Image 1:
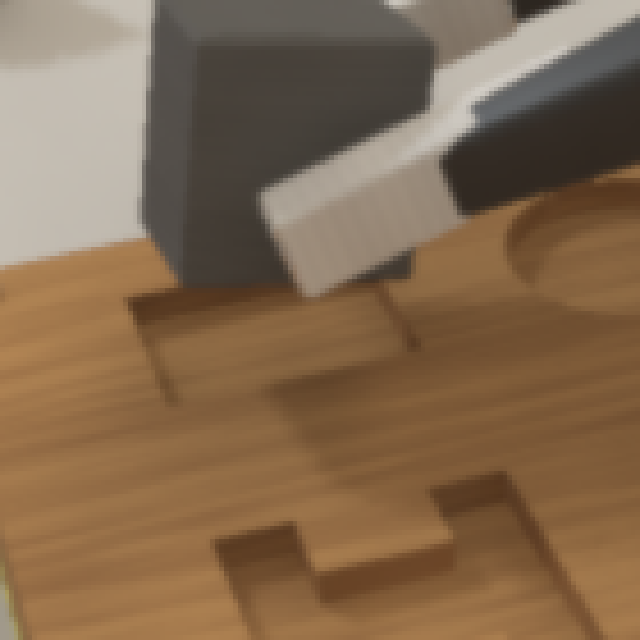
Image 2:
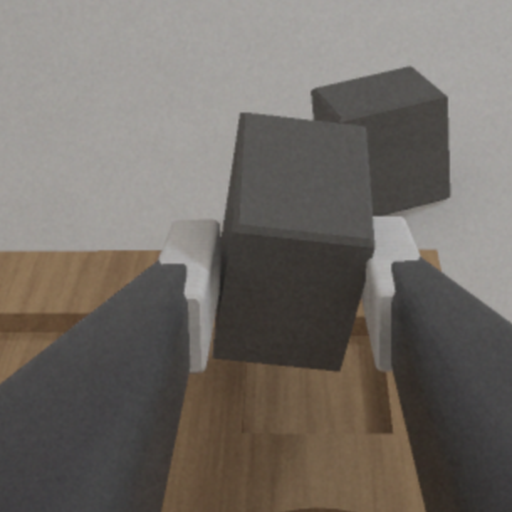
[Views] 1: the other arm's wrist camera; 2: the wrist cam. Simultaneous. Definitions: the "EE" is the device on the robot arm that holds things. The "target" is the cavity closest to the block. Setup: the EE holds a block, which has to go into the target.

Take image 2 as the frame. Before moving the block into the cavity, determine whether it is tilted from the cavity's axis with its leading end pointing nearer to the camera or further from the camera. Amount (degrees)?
12° further
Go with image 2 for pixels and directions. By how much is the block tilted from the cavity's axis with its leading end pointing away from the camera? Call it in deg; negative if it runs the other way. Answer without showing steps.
12
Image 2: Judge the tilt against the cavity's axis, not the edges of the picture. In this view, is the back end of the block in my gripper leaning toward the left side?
No
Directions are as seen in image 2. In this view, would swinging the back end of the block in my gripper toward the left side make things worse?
No
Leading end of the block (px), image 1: [272, 255]
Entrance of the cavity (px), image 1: [269, 322]
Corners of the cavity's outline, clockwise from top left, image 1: [123, 297], [362, 246], [422, 348], [167, 406]
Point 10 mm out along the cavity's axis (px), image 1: [262, 251]
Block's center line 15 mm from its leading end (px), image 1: [283, 128]
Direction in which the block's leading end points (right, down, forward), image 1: [-0.10, 0.93, 0.36]
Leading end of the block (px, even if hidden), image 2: [276, 304]
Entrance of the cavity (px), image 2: [315, 370]
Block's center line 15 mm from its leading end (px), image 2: [290, 237]
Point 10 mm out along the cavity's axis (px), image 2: [315, 322]
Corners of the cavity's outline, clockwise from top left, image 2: [248, 316], [380, 316], [393, 433], [241, 433]
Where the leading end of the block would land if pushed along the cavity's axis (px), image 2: [277, 369]
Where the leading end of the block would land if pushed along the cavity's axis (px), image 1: [281, 351]
